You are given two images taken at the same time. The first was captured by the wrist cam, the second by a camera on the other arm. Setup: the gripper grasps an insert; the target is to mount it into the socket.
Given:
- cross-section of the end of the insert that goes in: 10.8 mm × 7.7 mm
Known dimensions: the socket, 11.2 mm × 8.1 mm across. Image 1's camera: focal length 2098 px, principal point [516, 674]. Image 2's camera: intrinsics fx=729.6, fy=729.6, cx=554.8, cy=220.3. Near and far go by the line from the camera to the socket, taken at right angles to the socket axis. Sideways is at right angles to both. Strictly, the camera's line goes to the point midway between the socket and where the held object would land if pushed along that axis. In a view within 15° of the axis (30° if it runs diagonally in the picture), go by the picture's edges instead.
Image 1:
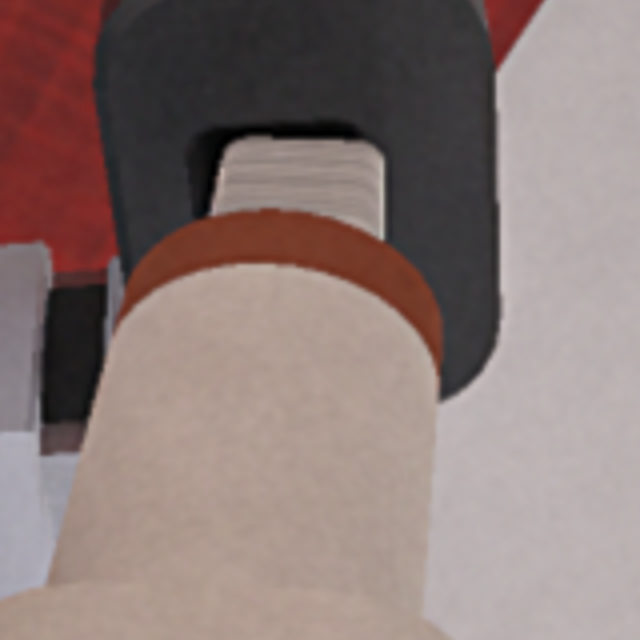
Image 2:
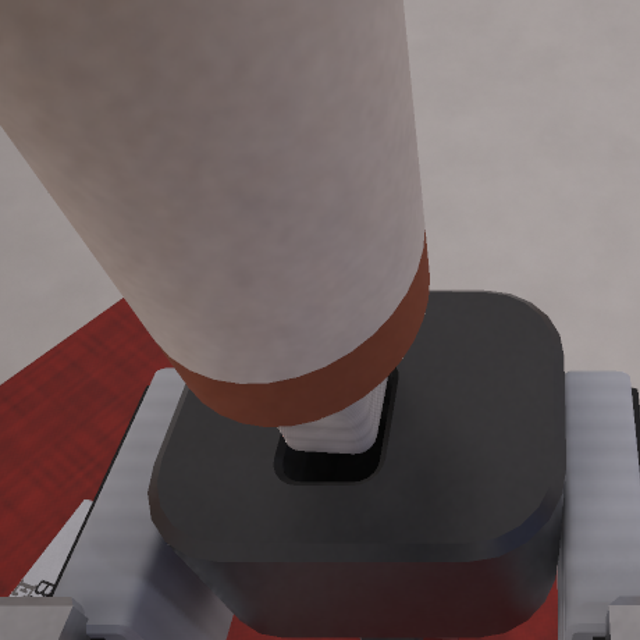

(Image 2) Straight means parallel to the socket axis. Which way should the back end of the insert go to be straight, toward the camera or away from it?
Away from the camera, by 7°.

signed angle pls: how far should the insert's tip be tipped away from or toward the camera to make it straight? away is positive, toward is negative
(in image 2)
-7°

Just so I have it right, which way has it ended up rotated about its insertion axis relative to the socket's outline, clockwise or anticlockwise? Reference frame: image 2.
Clockwise

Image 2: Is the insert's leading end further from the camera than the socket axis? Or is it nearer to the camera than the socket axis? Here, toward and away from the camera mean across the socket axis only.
Further

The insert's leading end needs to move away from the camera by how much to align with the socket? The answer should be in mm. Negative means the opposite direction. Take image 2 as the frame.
-1.5
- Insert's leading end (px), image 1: [306, 188]
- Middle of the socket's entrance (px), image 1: [280, 184]
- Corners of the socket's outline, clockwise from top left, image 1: [191, 133], [359, 124], [366, 233], [204, 241]
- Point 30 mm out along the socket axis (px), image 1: [280, 427]
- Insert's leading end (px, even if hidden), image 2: [341, 394]
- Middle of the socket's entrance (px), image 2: [339, 416]
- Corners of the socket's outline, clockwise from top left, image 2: [306, 361], [394, 361], [375, 478], [275, 478]
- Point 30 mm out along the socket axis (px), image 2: [241, 156]
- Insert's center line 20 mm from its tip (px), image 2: [296, 265]
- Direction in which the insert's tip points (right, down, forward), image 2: [-0.08, 0.62, 0.78]
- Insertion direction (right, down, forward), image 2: [-0.03, 0.69, 0.72]
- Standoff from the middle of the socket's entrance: 0.8 mm
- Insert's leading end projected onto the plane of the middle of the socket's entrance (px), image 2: [343, 398]
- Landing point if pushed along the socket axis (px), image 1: [306, 183]

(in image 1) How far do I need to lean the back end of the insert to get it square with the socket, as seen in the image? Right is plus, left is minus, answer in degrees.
6°
